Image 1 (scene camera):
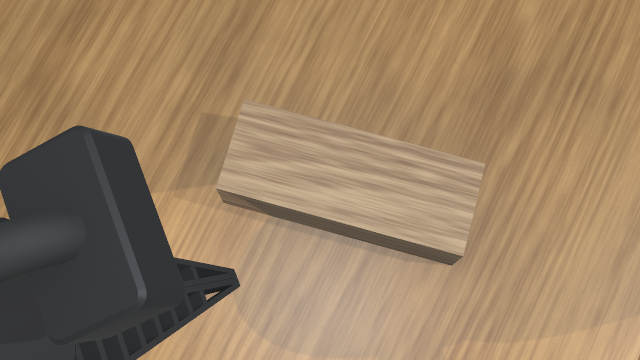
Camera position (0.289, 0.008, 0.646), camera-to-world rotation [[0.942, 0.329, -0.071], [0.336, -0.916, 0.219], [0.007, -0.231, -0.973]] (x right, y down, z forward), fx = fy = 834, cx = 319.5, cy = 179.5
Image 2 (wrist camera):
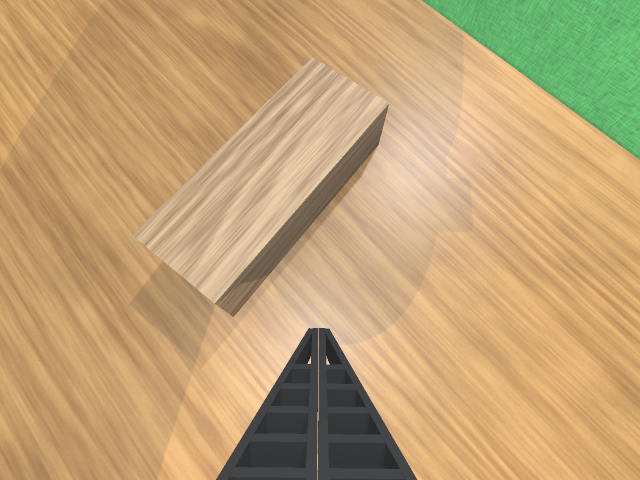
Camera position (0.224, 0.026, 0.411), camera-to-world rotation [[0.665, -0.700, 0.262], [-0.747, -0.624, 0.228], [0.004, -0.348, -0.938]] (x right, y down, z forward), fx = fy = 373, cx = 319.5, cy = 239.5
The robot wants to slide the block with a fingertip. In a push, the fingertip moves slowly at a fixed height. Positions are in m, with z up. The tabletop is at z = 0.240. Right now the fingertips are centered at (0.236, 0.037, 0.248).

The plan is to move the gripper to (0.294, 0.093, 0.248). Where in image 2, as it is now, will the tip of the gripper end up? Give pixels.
(312, 172)

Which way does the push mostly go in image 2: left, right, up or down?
up

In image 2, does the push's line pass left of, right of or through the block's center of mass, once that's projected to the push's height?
Right of it

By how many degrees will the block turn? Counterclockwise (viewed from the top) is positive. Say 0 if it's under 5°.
14

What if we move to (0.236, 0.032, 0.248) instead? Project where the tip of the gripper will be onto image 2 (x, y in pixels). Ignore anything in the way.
(328, 346)

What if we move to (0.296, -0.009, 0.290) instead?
(541, 281)

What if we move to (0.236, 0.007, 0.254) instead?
(375, 388)
